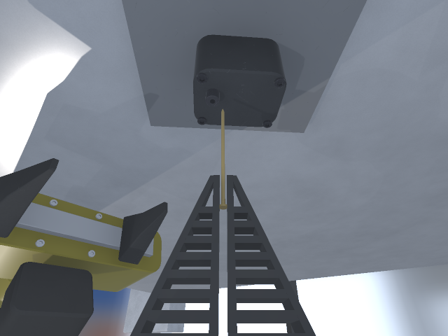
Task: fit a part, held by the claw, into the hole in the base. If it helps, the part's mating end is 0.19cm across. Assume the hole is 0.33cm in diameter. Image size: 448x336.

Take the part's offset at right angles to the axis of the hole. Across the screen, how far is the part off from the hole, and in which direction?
6 mm to the right
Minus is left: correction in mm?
-6 mm
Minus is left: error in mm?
6 mm
